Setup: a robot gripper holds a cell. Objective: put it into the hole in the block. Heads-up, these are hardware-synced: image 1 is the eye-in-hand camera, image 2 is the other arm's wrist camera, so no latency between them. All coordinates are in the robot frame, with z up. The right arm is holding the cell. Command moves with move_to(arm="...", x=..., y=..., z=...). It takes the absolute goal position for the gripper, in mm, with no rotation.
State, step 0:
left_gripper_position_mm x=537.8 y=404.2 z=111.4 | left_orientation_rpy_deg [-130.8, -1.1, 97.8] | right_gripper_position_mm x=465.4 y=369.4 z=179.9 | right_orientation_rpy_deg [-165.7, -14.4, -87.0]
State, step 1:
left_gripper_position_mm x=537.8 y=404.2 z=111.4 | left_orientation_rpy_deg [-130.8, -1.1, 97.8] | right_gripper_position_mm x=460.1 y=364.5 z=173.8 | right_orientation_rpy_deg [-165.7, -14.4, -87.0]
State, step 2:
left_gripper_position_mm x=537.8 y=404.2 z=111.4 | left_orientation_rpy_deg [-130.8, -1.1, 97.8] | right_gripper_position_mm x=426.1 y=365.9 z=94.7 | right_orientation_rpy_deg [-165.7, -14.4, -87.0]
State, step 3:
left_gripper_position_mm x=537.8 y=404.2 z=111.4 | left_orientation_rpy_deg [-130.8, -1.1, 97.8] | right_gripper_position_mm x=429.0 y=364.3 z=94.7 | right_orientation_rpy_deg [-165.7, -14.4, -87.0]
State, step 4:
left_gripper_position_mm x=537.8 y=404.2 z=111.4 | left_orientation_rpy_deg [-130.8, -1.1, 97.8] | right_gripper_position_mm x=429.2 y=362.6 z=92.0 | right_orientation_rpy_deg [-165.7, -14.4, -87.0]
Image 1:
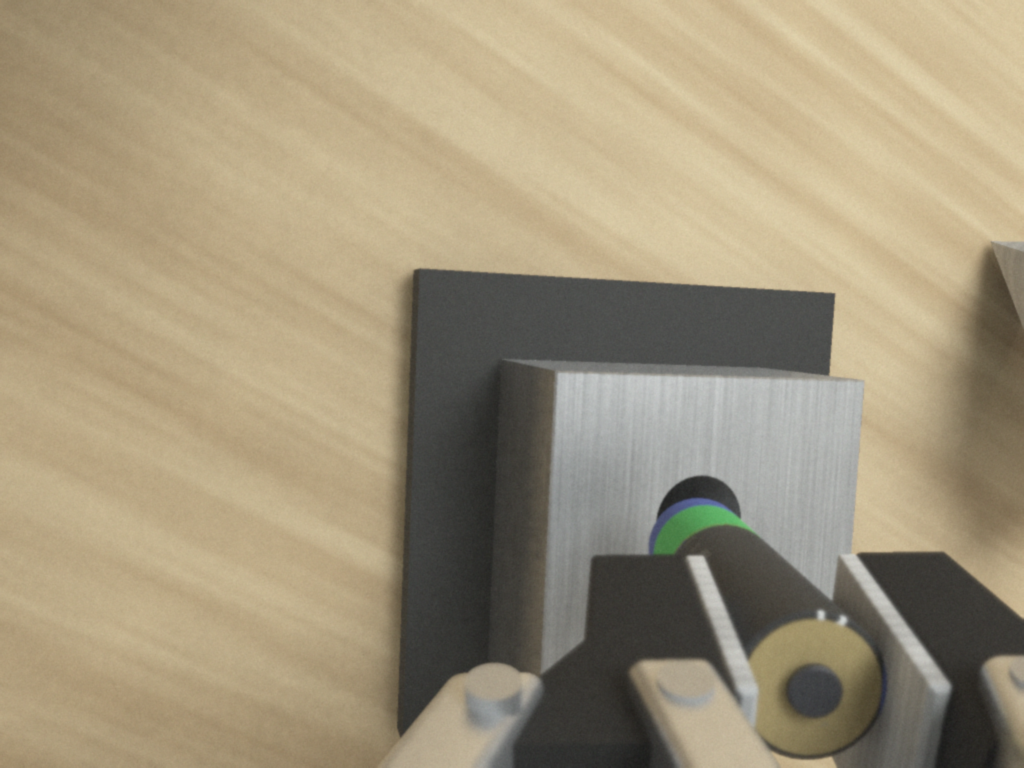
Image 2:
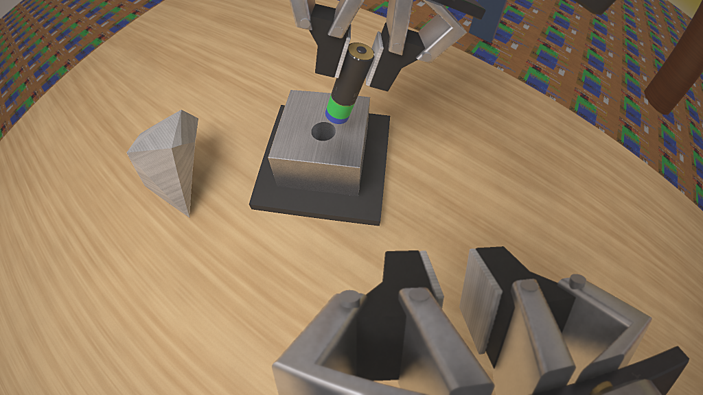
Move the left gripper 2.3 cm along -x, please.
move_to(arm="left", x=514.8, y=404.2, z=111.4)
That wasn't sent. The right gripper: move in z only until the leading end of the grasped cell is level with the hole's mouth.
move_to(arm="right", x=429.2, y=362.6, z=75.0)
